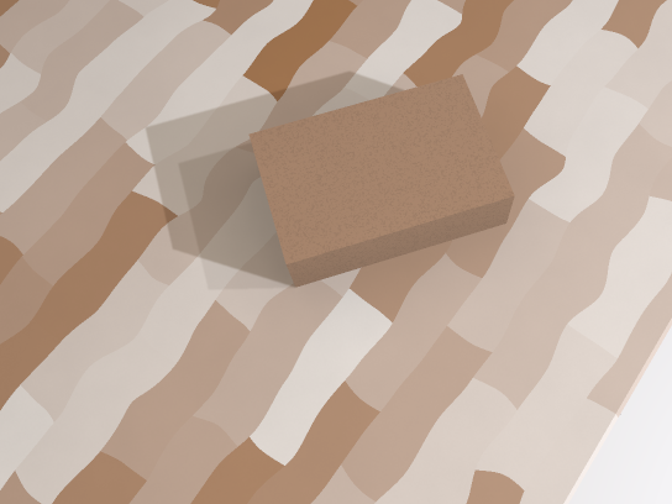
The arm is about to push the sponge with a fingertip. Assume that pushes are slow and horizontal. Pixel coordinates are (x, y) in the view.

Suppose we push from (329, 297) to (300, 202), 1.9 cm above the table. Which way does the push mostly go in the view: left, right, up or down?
up

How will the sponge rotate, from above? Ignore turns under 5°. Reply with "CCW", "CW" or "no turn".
CW
